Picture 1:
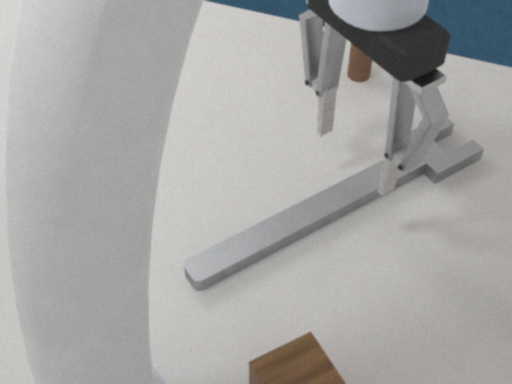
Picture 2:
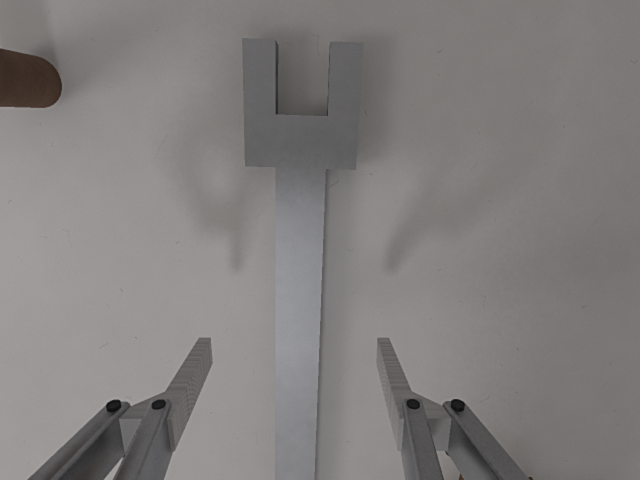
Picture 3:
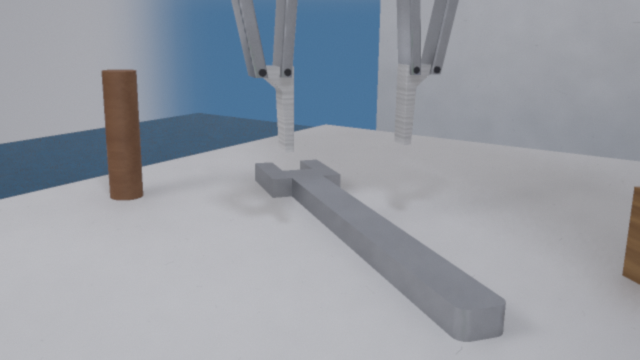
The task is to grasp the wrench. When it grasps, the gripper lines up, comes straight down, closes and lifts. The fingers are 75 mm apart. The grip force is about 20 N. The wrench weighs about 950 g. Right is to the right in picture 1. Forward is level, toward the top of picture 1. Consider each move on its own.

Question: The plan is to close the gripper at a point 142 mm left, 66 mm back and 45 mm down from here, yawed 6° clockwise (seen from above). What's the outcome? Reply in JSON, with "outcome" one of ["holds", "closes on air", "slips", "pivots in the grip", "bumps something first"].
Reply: {"outcome": "pivots in the grip"}

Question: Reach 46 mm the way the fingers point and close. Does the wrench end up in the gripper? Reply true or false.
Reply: true

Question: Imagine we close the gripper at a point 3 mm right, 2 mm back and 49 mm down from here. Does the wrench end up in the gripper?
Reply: Yes.

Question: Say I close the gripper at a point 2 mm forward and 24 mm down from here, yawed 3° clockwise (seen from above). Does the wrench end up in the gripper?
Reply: No.

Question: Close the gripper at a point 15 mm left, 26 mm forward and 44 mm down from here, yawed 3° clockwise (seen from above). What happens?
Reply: A finger hits the wrench on the way in.

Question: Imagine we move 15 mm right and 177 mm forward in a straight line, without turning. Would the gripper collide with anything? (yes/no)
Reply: no

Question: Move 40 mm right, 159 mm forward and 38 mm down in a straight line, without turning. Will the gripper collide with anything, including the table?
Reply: Yes.

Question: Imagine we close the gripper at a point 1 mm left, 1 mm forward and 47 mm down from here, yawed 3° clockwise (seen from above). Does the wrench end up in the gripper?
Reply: Yes

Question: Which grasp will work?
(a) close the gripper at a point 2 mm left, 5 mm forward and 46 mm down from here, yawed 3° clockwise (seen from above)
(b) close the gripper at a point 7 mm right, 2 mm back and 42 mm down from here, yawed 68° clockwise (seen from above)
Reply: (a)

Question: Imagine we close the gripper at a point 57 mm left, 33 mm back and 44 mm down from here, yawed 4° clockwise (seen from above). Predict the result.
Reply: It swings in the fingers, since they grip too far from its center of mass.

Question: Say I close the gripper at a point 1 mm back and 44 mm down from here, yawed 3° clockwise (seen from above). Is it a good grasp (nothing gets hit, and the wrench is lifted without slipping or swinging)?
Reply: Yes.
